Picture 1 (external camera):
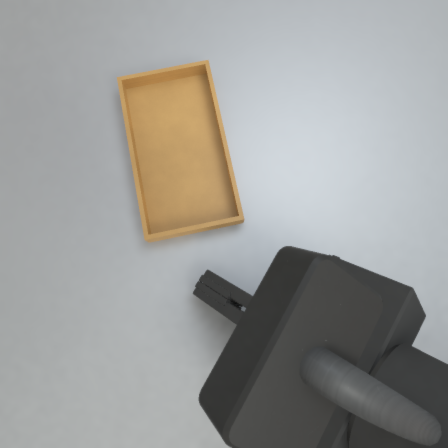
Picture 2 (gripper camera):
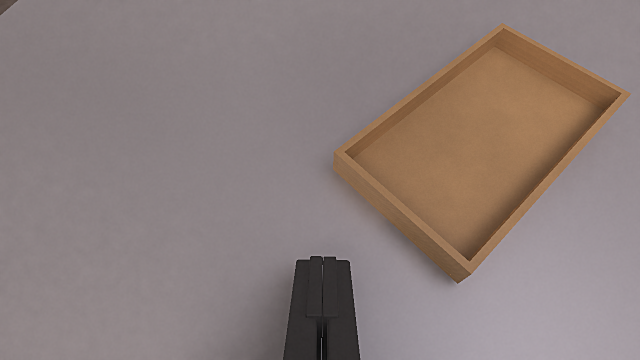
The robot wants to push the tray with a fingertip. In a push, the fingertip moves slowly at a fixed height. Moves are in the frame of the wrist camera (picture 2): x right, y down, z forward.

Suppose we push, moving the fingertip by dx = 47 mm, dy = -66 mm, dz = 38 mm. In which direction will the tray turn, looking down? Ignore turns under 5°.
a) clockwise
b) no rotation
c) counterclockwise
a
